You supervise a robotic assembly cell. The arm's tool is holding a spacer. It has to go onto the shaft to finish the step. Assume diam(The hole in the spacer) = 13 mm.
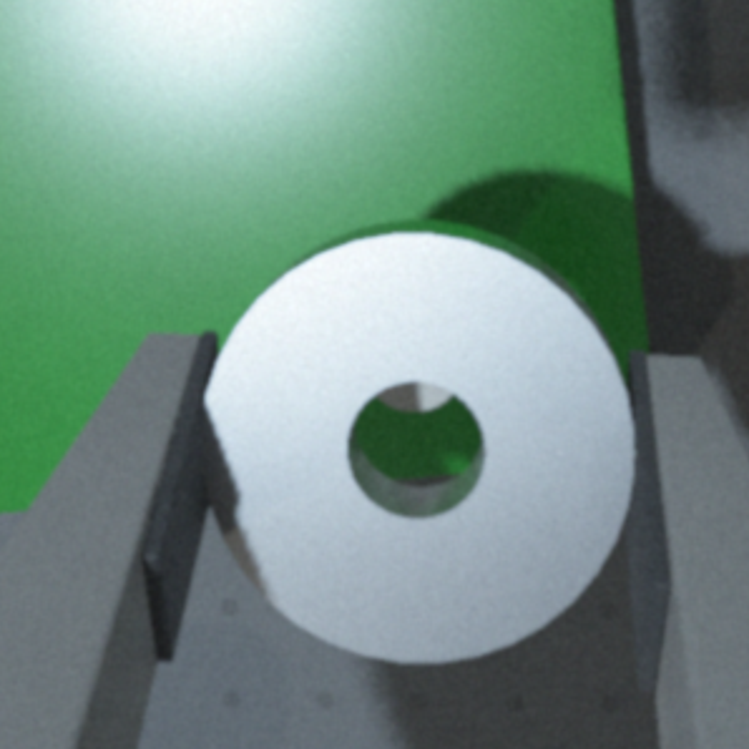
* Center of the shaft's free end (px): [412, 359]
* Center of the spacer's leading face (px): [419, 422]
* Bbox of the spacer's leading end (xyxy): [217, 219, 625, 622]
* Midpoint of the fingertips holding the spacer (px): [421, 390]
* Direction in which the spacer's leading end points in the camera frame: [0.06, -0.04, 1.00]
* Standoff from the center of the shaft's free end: 15.1 mm
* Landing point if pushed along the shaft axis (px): [426, 377]
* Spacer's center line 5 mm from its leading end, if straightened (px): [417, 439]
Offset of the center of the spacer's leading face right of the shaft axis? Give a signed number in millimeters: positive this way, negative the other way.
+1.9
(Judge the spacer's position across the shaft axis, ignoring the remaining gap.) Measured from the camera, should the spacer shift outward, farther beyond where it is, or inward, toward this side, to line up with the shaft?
Inward
